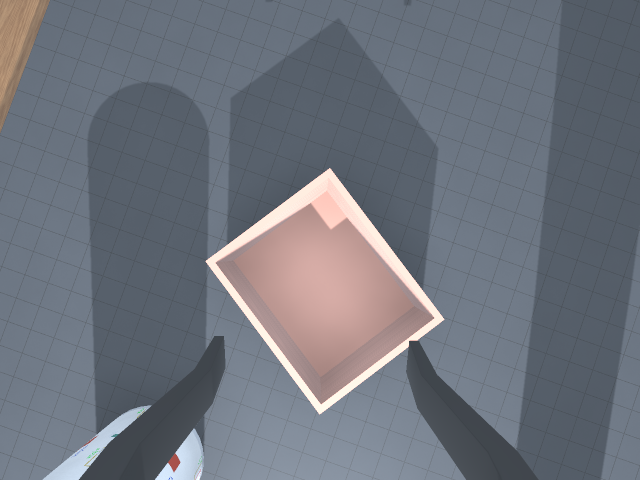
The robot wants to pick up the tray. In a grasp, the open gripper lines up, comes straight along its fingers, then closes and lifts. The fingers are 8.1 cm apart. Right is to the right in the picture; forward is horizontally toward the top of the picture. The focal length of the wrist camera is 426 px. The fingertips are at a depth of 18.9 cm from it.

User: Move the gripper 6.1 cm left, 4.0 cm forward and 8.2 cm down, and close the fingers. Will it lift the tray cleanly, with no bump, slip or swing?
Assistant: Yes.
